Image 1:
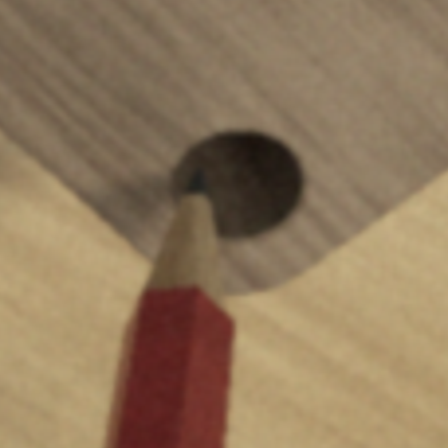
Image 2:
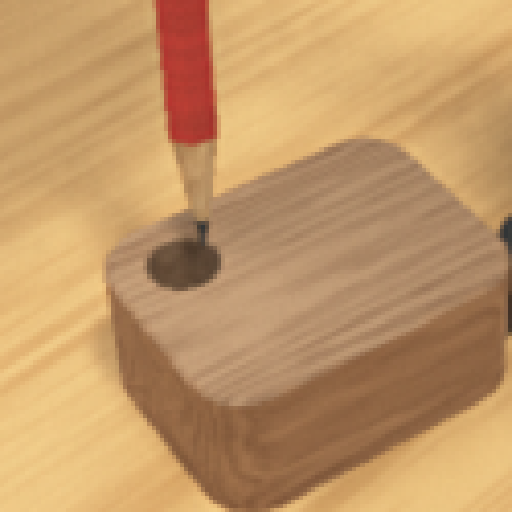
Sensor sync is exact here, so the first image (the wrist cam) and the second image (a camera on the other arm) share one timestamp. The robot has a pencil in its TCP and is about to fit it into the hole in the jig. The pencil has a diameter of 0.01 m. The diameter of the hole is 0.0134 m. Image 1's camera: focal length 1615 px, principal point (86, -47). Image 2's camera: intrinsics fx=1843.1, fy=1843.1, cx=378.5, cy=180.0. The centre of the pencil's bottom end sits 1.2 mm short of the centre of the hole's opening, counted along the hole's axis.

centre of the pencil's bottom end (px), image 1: (199, 171)
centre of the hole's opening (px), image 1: (237, 188)
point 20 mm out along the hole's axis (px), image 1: (260, 315)
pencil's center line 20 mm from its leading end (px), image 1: (182, 303)
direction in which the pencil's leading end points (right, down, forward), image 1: [0.14, -0.47, 0.87]
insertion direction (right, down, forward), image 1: [-0.02, -0.44, 0.90]
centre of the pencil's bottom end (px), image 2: (204, 243)
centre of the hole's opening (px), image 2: (183, 262)
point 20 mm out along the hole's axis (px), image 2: (173, 176)
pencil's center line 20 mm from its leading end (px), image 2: (195, 147)
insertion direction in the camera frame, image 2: [0.02, 0.76, 0.66]
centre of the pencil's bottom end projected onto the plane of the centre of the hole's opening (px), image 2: (204, 248)
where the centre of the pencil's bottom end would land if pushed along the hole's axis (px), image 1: (198, 164)
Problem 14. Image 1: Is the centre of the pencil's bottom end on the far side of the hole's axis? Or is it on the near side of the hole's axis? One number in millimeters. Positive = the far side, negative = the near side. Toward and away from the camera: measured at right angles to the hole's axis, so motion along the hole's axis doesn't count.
-3.5
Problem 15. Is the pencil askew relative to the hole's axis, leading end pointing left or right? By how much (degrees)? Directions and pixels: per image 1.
9° right
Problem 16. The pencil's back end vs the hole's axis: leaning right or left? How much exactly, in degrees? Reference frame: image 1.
9° left
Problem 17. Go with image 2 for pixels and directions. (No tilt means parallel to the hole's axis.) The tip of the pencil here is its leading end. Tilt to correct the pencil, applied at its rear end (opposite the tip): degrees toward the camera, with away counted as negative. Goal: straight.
9°
